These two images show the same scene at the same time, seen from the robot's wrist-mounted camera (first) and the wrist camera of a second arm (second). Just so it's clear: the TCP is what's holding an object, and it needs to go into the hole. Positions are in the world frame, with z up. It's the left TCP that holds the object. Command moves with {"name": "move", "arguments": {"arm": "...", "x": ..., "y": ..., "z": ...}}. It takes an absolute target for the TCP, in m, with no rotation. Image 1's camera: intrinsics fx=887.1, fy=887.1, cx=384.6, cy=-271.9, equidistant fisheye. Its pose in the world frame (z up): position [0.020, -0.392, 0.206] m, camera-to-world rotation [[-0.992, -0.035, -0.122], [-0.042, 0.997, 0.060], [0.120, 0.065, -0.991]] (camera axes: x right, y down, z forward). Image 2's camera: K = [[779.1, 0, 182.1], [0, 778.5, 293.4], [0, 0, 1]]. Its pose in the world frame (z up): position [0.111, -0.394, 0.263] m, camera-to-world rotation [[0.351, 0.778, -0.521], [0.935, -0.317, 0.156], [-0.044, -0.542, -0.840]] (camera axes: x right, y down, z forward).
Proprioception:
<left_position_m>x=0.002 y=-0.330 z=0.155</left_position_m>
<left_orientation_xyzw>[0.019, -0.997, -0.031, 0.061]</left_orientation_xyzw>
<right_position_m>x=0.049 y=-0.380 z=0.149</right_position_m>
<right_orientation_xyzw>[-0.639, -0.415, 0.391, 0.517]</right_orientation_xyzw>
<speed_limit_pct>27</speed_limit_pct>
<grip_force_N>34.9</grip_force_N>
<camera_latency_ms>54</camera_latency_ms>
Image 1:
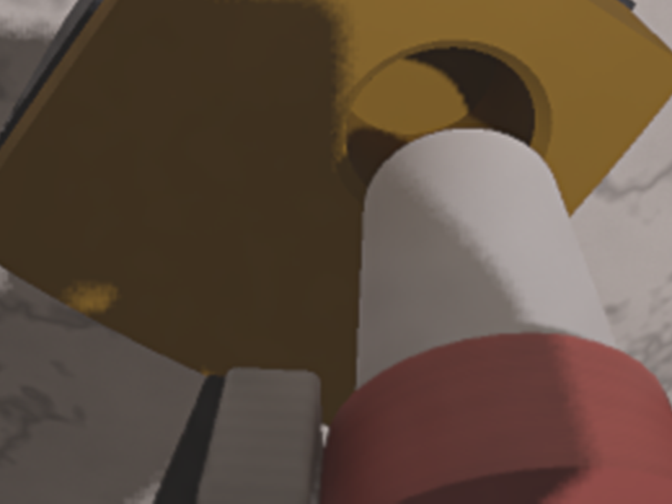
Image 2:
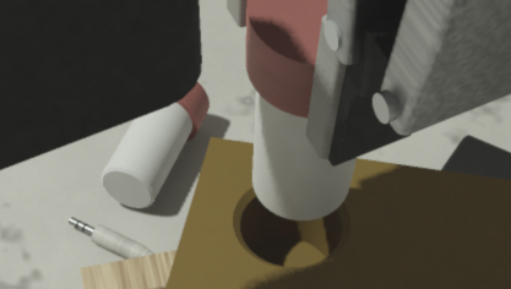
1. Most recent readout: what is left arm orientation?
[0.019, -0.997, -0.031, 0.061]

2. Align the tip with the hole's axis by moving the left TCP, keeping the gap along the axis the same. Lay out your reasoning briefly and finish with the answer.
Now at x=0.002 y=-0.330 z=0.155
Move by x=-0.001 y=-0.001 z=0.000
x: 0.002 - 0.001 = 0.001
y: -0.330 - 0.001 = -0.331
z: 0.155 + 0.000 = 0.155
Final answer: {"name": "move", "arguments": {"arm": "left", "x": 0.001, "y": -0.331, "z": 0.155}}
